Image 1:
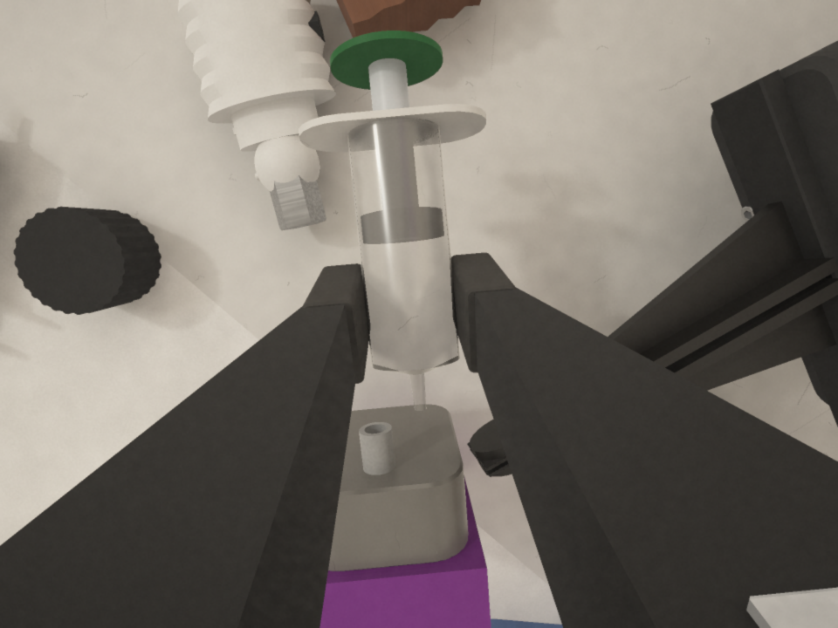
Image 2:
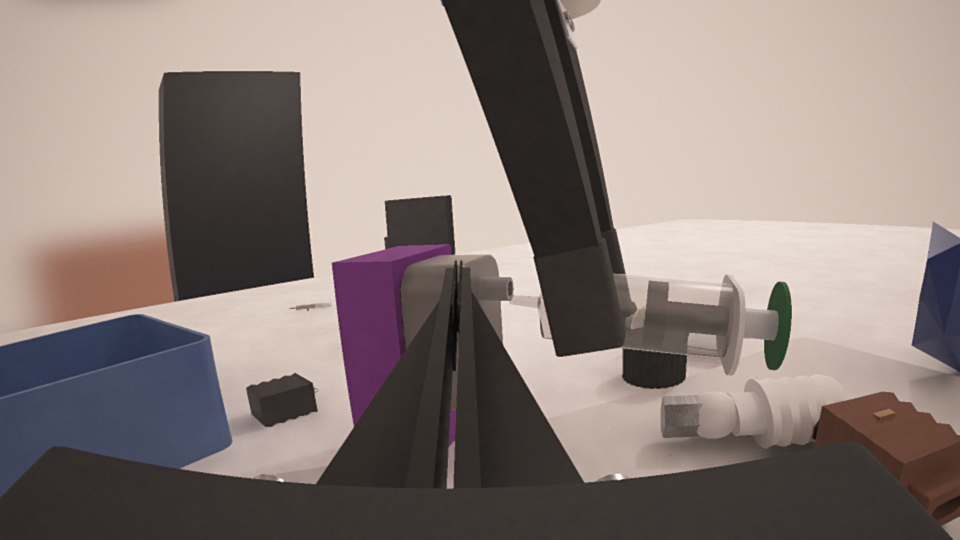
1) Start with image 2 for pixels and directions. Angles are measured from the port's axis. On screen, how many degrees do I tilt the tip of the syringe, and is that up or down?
5.3°, down
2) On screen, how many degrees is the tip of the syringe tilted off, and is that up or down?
5.3°, up
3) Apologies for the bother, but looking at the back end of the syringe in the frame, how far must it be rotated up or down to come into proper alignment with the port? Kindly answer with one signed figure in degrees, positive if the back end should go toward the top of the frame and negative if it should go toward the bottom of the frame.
+5.3°
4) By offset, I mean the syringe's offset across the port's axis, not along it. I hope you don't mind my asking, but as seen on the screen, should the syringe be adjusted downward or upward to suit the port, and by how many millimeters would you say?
Upward, 3.4 mm
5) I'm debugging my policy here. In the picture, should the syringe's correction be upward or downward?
Upward
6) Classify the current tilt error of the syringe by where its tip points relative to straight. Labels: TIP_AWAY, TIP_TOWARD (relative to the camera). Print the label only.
TIP_TOWARD
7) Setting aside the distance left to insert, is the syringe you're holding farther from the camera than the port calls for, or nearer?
Nearer
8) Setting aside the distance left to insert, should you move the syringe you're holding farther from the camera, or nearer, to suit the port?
Farther
